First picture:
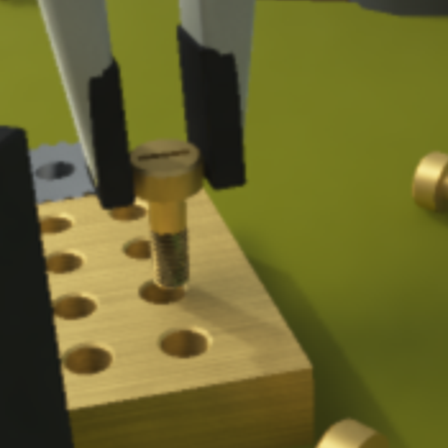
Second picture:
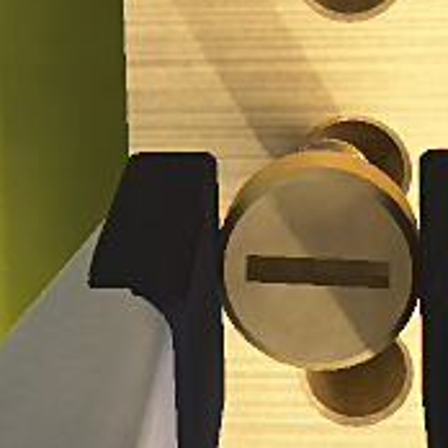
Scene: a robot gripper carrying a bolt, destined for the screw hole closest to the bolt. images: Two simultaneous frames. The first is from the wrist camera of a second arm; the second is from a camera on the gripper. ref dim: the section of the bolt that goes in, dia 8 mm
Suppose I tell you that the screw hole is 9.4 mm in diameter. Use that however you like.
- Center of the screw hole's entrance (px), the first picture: (162, 290)
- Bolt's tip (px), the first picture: (171, 278)
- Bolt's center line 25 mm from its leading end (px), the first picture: (165, 176)
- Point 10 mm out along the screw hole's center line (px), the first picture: (159, 250)
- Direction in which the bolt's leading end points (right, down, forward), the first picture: [0.12, 0.88, 0.47]
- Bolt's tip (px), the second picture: (329, 180)
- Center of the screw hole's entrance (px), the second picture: (352, 172)
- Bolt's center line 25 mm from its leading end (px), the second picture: (319, 254)
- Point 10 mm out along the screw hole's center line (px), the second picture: (352, 204)
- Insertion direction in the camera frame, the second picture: [0.08, -0.17, 0.98]
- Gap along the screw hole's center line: 3 mm
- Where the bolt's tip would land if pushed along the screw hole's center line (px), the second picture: (330, 173)
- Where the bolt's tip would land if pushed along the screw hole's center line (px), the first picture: (172, 288)

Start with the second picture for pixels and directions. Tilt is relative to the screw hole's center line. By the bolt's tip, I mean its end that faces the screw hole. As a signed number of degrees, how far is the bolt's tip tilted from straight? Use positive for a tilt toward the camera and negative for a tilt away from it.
-4°

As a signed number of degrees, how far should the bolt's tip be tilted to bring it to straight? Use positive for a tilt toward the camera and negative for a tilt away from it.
+4°

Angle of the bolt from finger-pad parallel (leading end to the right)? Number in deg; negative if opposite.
1

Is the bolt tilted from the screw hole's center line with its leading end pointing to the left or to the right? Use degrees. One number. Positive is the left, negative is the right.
-1

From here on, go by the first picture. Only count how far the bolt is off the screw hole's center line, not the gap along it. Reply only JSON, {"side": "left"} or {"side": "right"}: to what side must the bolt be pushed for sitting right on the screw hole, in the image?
{"side": "left"}

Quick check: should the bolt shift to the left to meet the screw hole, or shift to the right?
It should shift to the left.
